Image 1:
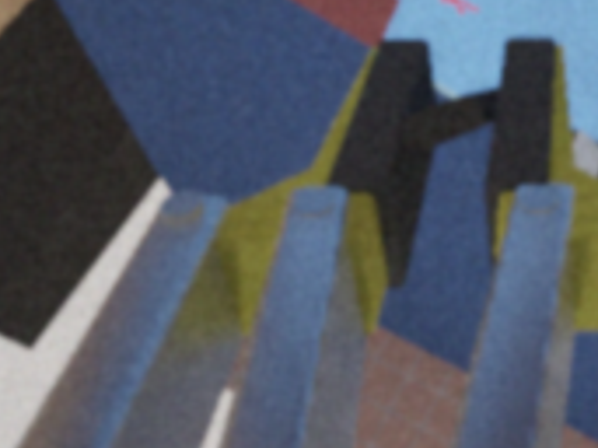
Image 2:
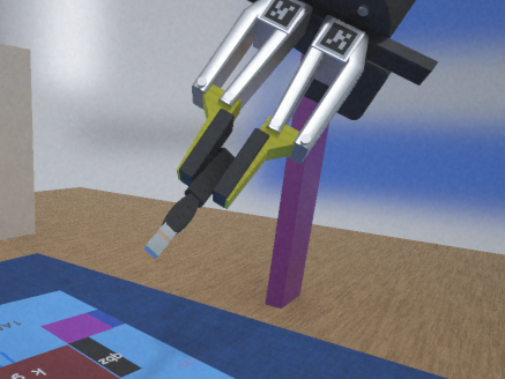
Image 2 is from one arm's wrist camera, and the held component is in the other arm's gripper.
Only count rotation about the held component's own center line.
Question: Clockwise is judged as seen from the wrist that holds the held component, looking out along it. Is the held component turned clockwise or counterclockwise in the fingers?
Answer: counterclockwise
